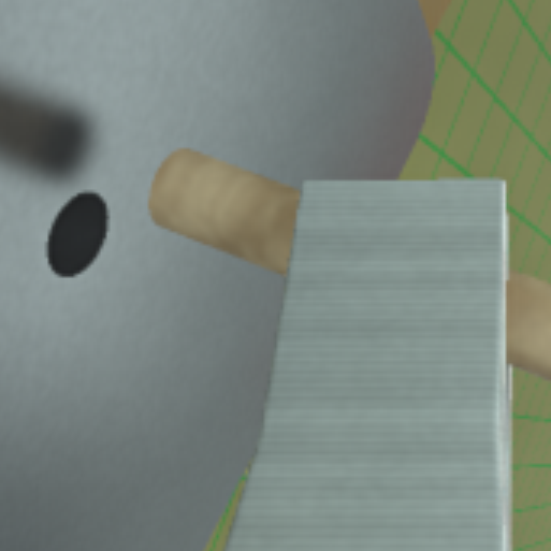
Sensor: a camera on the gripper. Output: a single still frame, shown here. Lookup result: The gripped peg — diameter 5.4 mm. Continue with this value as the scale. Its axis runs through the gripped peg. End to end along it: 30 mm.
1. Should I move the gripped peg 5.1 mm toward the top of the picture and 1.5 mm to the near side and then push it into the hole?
No. That move goes the wrong way. Move the gripped peg 5.1 mm toward the bottom of the picture and 1.5 mm to the near side. Then slide it straight in.
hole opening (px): (78, 234)
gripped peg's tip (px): (175, 187)
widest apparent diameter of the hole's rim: 91 px
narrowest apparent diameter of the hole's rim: 54 px
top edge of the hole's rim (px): (95, 192)
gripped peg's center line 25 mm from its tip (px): (525, 323)
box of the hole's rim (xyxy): [47, 191, 108, 277]
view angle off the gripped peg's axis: 59°
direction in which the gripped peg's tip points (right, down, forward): [-0.90, -0.36, 0.24]
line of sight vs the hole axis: 56°
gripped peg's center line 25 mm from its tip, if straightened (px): (525, 323)
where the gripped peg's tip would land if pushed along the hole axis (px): (120, 167)
